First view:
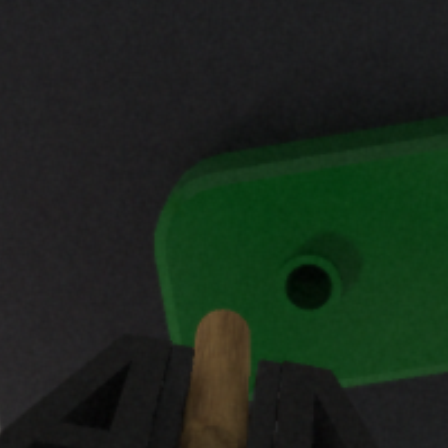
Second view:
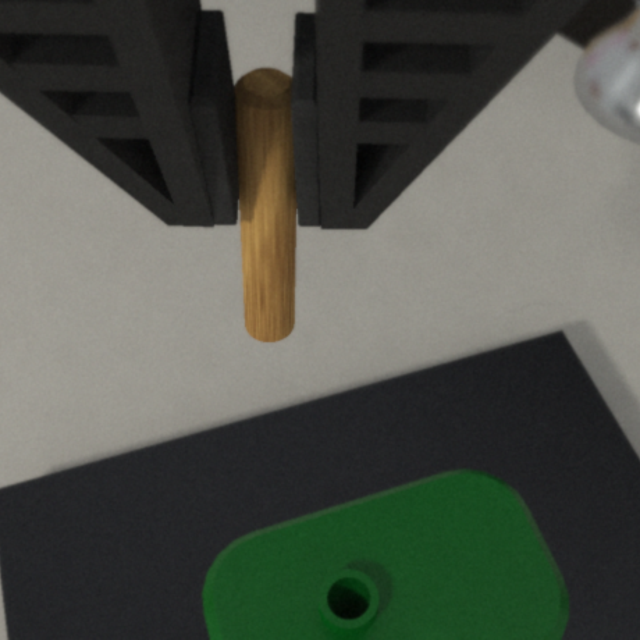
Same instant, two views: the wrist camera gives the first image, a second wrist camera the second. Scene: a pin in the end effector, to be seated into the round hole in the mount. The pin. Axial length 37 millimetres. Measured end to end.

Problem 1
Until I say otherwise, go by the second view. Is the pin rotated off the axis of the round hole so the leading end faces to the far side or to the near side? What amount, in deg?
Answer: 0°
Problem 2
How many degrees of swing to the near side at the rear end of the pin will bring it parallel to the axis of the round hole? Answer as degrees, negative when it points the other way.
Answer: 0
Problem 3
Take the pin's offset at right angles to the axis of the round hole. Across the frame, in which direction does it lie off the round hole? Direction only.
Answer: left
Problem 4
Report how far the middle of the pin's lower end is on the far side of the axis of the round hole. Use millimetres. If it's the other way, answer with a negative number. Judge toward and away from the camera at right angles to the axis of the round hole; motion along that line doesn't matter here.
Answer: 8
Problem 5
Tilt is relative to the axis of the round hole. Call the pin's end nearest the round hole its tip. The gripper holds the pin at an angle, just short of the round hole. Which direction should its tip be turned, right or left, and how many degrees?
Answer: Right, 2 degrees
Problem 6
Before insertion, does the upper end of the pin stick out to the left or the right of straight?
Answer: right
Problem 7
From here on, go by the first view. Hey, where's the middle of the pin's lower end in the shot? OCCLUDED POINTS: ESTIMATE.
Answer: (223, 333)
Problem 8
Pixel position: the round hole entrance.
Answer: (308, 287)
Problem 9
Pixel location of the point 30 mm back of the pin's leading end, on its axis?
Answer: (215, 422)
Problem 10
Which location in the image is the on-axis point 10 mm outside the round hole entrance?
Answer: (308, 303)
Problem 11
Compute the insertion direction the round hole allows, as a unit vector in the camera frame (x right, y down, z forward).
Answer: [0.07, -0.12, 0.99]
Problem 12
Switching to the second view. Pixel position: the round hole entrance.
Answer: (348, 598)
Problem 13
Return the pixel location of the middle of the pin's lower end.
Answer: (269, 326)
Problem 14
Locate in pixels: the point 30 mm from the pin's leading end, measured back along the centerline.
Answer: (267, 138)
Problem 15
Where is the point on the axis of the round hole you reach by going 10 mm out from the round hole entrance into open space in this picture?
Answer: (350, 572)
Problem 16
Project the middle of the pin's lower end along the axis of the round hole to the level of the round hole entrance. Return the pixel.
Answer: (284, 551)
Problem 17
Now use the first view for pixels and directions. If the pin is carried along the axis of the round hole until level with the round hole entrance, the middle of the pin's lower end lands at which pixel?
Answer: (246, 223)
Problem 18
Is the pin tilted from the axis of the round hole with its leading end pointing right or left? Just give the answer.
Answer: Left
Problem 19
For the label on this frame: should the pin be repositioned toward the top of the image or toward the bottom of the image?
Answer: Bottom
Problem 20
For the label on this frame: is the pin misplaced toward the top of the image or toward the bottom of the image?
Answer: Top
